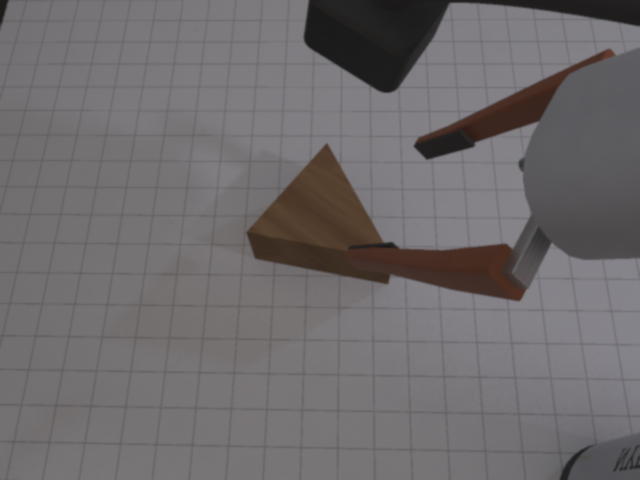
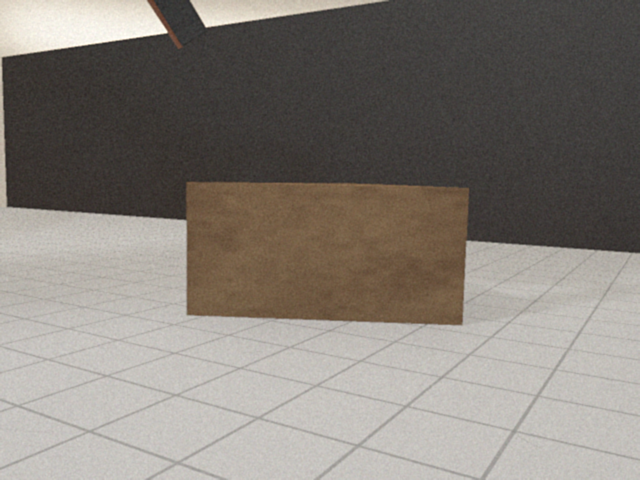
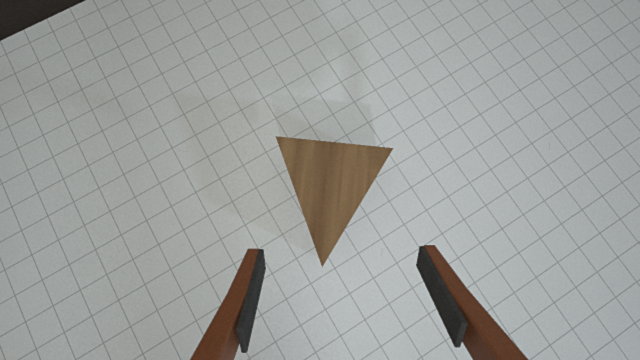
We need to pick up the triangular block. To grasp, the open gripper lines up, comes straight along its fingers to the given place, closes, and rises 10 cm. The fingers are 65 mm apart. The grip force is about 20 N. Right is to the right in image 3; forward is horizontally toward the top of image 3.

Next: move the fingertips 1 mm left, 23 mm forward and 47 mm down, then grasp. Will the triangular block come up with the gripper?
No.

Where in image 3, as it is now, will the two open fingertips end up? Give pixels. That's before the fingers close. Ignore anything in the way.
(279, 211) and (386, 209)

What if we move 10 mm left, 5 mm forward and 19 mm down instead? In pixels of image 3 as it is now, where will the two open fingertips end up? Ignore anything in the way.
(251, 243) and (382, 241)

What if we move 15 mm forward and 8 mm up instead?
(262, 222) and (422, 219)

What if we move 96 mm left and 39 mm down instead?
(107, 250) and (223, 248)

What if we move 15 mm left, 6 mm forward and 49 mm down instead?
(255, 238) and (362, 236)

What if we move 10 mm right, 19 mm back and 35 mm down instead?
(294, 288) and (414, 285)

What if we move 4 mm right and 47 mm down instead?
(286, 249) and (395, 247)

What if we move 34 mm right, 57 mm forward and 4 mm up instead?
(343, 128) and (488, 126)
